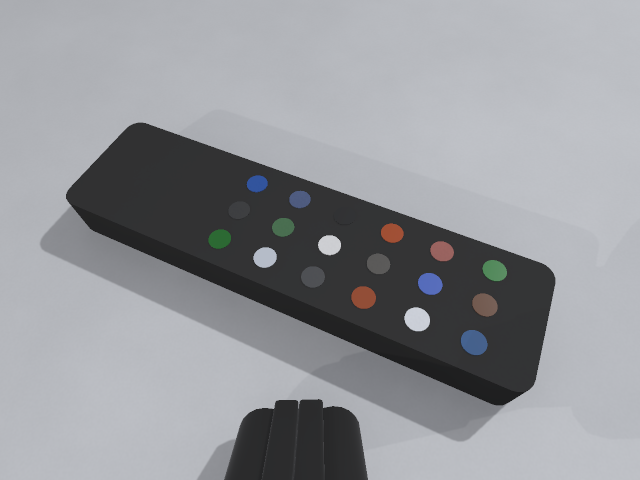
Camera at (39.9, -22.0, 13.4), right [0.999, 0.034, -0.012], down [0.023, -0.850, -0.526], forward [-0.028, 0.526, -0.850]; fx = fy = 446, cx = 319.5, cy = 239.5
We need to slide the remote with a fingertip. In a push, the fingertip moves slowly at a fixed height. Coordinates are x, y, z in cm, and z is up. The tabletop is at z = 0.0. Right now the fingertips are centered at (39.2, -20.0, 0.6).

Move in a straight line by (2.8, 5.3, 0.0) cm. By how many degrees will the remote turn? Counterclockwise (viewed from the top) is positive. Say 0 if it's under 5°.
26

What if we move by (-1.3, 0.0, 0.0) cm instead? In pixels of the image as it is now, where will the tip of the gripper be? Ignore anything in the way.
(252, 428)
